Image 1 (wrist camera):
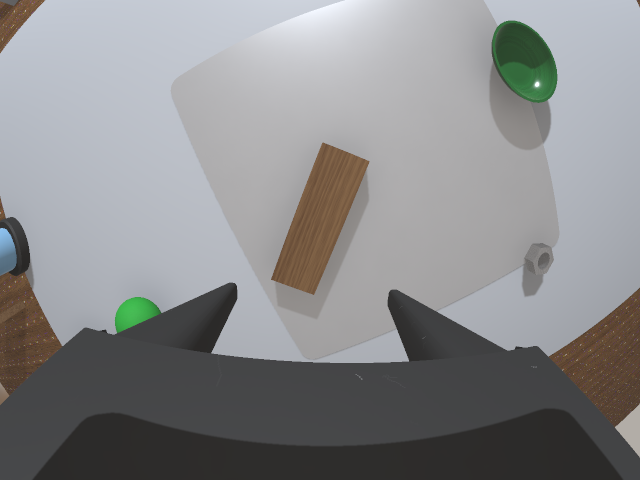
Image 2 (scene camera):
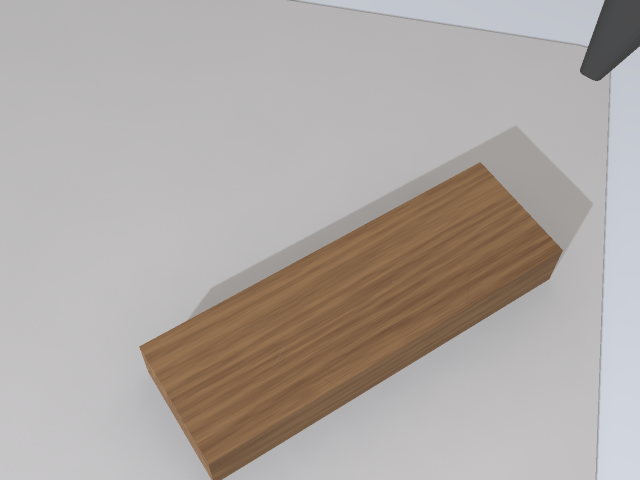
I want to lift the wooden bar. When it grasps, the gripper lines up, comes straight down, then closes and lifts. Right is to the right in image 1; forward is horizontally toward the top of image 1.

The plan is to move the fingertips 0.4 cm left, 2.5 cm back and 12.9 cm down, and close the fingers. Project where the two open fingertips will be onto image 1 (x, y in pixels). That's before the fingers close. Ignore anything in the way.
(272, 255) and (349, 258)

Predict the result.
It's held firmly, and lifts cleanly.
